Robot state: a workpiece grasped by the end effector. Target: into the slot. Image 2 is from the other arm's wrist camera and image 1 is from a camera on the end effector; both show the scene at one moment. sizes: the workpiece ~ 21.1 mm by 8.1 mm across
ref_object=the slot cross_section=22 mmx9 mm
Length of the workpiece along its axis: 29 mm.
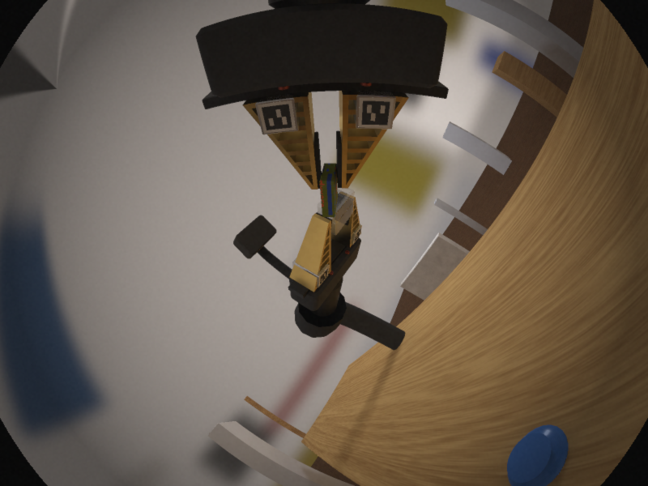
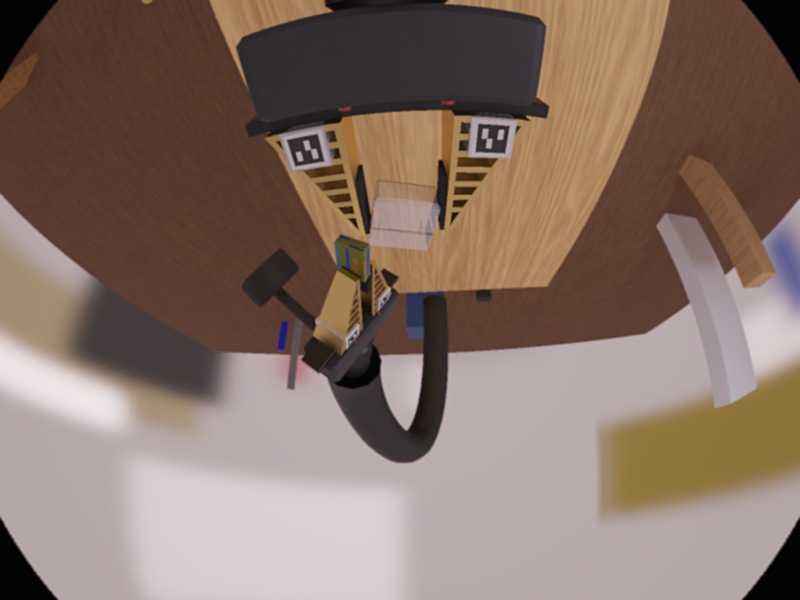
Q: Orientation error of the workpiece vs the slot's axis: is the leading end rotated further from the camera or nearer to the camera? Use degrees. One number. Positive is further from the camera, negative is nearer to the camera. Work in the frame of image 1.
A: -6
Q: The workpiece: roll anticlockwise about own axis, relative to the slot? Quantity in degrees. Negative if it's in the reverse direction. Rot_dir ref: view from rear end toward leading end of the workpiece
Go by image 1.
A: +26
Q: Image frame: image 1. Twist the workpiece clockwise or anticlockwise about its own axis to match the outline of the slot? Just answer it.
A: Clockwise
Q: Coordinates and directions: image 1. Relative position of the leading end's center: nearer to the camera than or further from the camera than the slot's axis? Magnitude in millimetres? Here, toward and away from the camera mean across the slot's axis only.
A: 27 mm nearer
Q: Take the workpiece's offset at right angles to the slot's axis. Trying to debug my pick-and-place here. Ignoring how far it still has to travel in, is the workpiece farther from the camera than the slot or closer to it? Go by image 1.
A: Closer
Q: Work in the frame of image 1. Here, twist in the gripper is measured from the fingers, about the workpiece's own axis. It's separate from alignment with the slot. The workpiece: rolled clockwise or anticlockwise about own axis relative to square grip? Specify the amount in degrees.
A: 7 degrees clockwise
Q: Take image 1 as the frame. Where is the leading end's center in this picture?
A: [330, 207]
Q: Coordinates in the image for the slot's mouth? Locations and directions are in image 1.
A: [336, 197]
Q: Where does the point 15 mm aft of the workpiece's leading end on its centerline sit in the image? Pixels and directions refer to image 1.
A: [329, 189]
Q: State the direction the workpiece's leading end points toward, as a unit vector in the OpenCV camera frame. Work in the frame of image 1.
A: [0.06, 0.64, 0.77]
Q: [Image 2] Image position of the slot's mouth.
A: [398, 236]
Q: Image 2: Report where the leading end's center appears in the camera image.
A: [351, 241]
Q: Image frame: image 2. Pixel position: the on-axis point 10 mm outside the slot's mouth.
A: [395, 249]
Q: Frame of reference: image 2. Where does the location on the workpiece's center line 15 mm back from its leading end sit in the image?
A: [352, 259]
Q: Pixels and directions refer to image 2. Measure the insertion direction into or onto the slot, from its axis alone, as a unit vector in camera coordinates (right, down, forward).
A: [0.16, -0.55, -0.82]
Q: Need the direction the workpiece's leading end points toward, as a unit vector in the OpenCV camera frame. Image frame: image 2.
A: [0.08, -0.61, -0.79]
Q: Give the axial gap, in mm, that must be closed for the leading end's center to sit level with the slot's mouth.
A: 18 mm
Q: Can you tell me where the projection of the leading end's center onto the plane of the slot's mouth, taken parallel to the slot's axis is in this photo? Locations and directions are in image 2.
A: [353, 219]
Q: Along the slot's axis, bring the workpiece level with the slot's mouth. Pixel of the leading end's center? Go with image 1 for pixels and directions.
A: [331, 223]
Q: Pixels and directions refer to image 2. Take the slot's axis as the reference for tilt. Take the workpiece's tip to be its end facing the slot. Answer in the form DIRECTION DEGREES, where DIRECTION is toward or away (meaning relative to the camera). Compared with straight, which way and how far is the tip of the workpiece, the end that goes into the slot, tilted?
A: away 3
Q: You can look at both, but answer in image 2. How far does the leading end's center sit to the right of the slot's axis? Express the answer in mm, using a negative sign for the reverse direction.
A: -26
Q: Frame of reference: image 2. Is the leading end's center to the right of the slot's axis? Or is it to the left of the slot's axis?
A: Left
